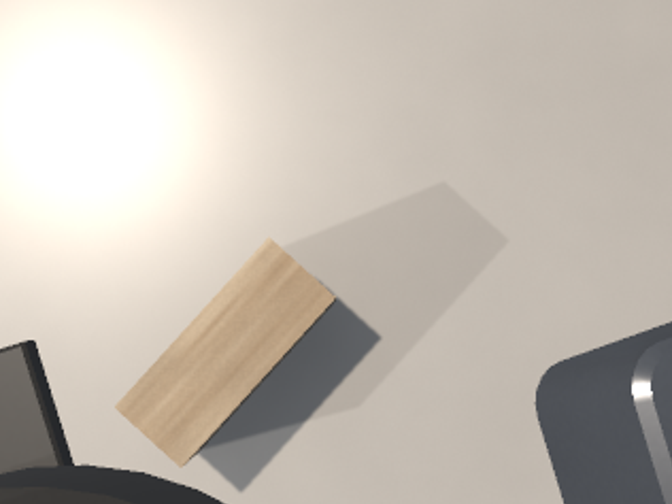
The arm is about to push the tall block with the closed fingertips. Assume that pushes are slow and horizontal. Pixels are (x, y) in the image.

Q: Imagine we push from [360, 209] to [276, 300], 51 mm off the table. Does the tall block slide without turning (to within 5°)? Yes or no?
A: Yes
